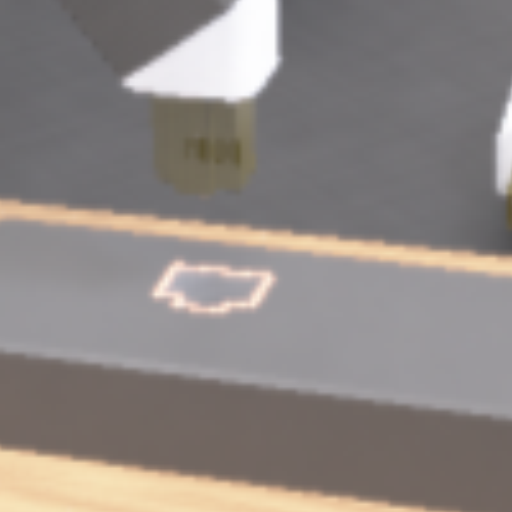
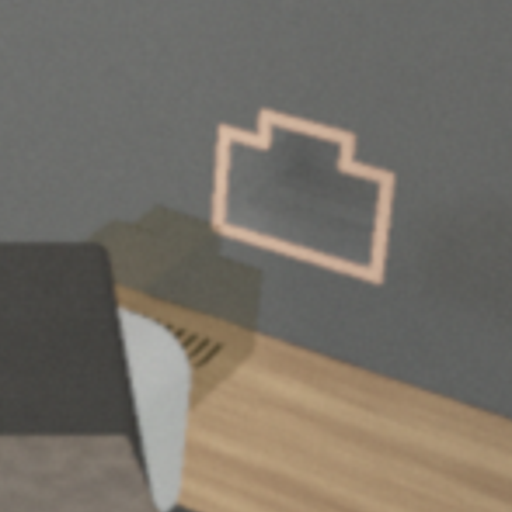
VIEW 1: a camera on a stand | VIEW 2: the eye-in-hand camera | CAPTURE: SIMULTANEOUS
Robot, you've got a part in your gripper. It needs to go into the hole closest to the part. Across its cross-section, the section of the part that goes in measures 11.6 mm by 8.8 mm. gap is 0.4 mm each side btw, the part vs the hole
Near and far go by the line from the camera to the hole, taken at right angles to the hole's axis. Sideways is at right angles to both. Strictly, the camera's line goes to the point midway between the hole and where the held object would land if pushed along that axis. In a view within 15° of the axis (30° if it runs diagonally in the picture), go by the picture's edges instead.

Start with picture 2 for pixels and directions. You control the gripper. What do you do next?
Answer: Move the part 1 mm toward the bottom of the picture and 1 mm to the far side. Then push it straight in.
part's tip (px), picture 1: [205, 176]
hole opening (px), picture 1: [213, 285]
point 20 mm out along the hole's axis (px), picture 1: [206, 153]
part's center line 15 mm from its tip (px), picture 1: [200, 74]
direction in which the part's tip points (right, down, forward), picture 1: [0.09, 0.89, 0.45]
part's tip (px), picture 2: [185, 284]
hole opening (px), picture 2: [299, 203]
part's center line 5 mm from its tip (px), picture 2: [146, 314]
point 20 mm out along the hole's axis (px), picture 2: [161, 315]
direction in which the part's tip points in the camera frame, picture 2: [0.61, -0.40, 0.69]
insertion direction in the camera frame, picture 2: [0.61, -0.40, 0.69]
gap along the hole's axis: 17 mm
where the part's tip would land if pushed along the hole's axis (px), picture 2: [300, 191]
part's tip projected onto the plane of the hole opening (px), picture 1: [211, 289]
